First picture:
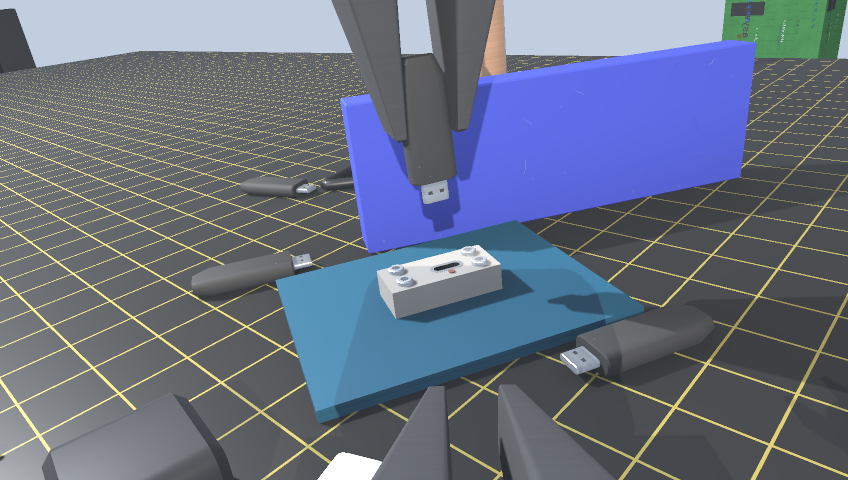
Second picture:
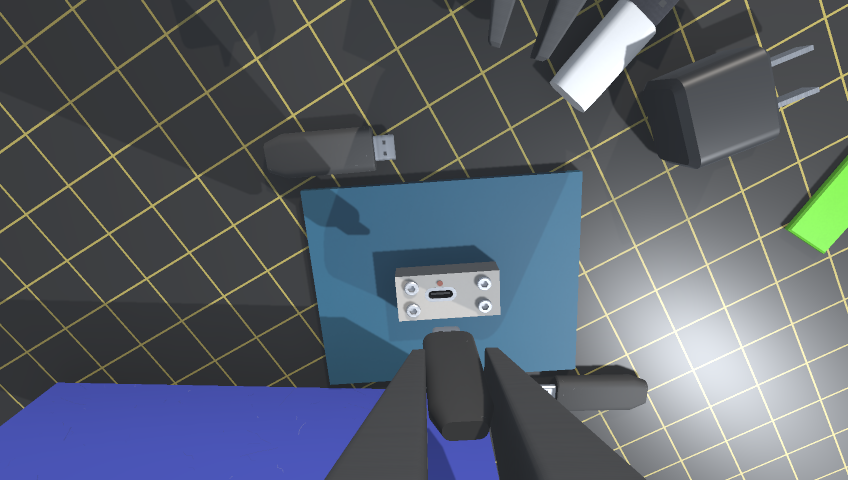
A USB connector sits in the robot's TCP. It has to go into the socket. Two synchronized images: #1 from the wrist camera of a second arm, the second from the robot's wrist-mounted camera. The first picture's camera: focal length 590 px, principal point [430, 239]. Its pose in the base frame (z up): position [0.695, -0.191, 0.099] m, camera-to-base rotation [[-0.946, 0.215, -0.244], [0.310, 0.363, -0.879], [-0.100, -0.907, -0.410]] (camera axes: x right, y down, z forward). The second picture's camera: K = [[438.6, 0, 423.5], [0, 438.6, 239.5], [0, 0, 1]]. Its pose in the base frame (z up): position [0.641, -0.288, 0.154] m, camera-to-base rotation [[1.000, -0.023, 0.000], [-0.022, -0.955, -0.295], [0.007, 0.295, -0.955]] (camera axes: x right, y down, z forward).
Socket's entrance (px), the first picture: [446, 266]
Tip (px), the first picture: [436, 200]
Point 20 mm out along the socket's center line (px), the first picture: [440, 208]
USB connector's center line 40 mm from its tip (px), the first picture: [417, 67]
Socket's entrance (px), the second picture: [440, 294]
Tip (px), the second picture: [446, 329]
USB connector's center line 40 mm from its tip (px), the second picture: [463, 420]
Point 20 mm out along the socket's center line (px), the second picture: [443, 321]
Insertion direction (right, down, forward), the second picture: [-0.01, -0.30, 0.96]
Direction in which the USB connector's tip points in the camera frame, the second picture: [-0.05, -0.30, 0.95]
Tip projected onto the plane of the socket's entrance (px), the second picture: [442, 299]
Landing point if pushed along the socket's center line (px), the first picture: [443, 264]
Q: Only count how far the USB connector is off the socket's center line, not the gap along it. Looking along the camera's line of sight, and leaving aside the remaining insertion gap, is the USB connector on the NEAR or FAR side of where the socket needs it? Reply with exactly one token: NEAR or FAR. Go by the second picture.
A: FAR
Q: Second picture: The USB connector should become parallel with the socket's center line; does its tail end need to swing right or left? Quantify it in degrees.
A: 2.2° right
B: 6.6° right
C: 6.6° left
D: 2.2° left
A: D
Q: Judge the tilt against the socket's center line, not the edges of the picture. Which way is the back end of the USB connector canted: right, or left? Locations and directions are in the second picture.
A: It's canted right.
